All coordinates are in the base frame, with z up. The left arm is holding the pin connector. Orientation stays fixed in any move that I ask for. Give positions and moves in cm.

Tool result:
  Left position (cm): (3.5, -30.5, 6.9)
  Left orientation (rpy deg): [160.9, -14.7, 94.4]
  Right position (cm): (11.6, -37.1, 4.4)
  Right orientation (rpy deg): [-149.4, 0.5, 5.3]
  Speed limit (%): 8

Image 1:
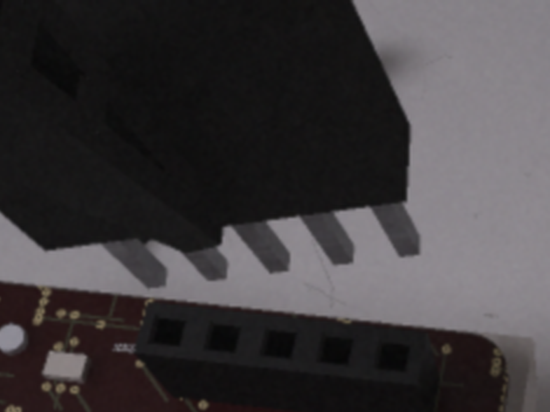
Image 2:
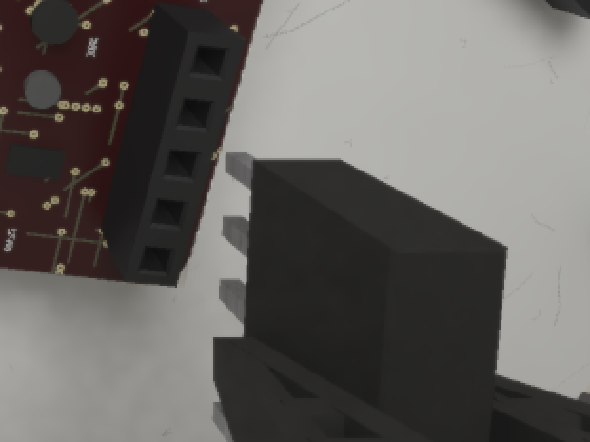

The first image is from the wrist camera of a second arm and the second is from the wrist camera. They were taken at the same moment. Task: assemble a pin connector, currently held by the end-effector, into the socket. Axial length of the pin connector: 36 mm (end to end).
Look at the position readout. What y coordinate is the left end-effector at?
-30.5
